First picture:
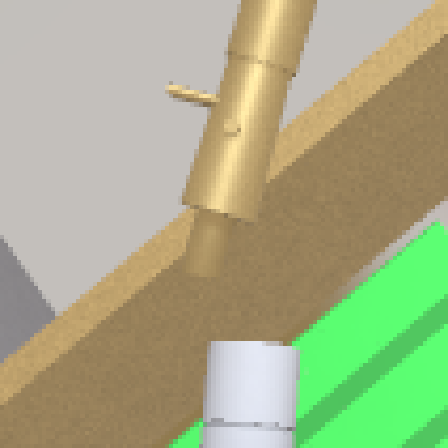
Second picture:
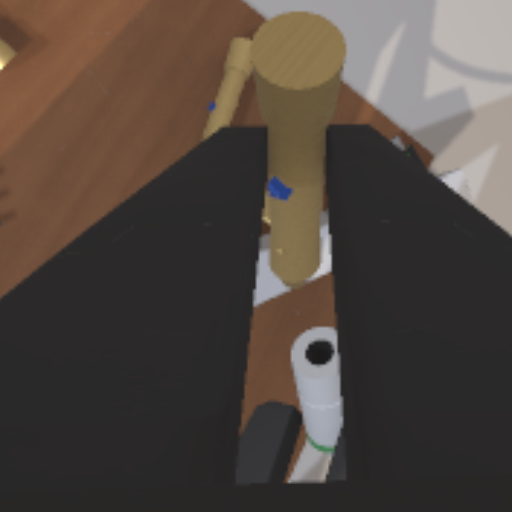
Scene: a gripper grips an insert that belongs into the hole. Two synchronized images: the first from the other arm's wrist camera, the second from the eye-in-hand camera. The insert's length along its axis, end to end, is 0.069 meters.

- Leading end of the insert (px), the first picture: (199, 276)
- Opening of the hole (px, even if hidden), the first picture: (255, 347)
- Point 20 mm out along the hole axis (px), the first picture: (270, 167)
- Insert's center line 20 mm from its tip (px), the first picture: (248, 108)
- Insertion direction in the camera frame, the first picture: [-0.06, 0.96, -0.26]
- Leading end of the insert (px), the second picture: (294, 276)
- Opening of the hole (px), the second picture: (319, 352)
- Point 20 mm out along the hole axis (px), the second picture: (307, 280)
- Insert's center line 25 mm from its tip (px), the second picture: (295, 207)
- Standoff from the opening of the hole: 0.008 m
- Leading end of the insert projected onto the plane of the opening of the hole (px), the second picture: (300, 305)
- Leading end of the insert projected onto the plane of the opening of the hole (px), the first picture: (192, 351)
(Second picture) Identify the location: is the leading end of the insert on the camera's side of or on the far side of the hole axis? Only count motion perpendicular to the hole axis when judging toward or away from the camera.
Far side
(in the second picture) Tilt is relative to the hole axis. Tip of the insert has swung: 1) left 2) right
1
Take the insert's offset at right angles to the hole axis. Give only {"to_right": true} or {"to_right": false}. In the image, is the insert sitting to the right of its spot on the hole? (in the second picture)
{"to_right": false}
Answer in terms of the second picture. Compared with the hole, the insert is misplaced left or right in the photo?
Left
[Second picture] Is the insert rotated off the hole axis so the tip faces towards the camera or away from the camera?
Away
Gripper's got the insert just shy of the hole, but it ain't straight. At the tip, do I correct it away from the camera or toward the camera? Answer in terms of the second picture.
Toward
